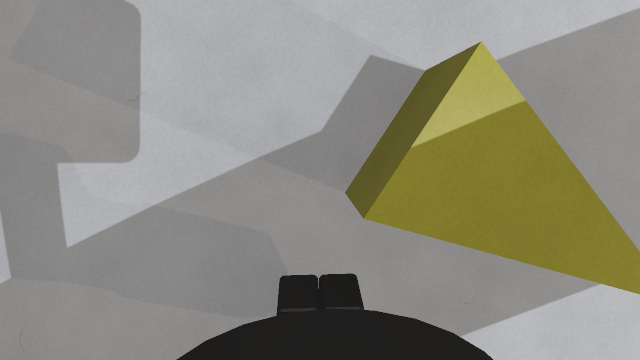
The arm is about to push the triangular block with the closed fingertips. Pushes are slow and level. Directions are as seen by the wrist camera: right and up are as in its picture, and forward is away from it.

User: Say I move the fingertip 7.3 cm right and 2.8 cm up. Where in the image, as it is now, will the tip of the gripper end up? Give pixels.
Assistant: (575, 208)

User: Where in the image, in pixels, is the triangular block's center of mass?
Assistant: (473, 181)

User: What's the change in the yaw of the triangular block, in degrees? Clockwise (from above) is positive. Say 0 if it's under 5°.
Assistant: -31

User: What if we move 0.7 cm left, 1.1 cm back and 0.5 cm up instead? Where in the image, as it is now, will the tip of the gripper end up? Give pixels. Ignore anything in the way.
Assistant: (292, 299)
